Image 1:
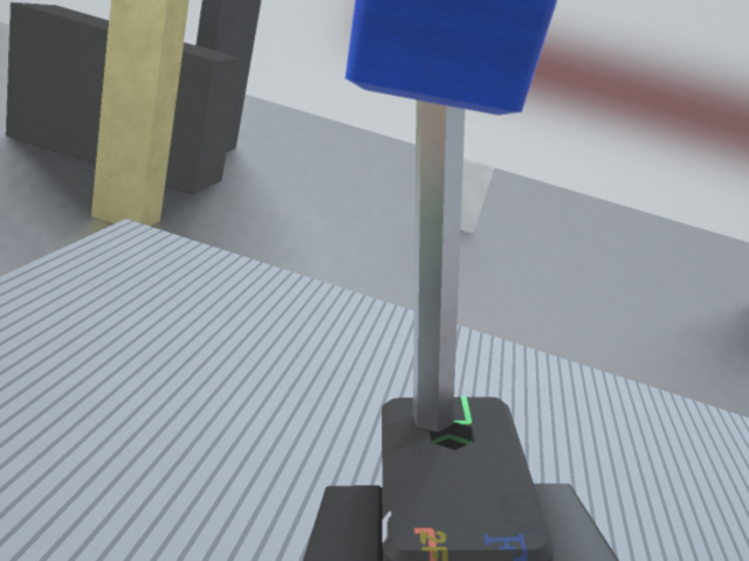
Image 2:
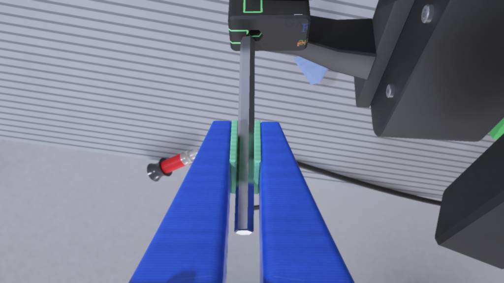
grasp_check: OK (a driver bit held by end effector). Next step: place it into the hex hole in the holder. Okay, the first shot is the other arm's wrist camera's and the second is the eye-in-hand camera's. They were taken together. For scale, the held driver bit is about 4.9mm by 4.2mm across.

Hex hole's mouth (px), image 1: (451, 434)
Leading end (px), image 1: (432, 421)
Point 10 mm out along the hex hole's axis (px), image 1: (454, 356)
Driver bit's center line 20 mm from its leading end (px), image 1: (436, 260)
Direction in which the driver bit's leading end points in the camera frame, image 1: [0.01, 0.92, 0.39]
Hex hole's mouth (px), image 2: (254, 35)
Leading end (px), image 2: (247, 40)
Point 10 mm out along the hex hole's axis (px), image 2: (254, 58)
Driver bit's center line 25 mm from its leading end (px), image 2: (246, 100)
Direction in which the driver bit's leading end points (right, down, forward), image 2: [0.01, -0.86, 0.50]
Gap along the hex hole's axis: 0 mm
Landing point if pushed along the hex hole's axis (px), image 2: (247, 40)
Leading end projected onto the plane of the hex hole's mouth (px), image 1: (432, 422)

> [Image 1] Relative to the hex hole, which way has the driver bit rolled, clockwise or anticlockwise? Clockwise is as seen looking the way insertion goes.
Anticlockwise

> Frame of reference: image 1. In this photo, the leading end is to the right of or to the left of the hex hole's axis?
Left

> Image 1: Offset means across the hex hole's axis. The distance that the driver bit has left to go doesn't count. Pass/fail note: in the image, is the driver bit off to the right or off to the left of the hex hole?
Off to the left

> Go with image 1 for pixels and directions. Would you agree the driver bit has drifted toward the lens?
No
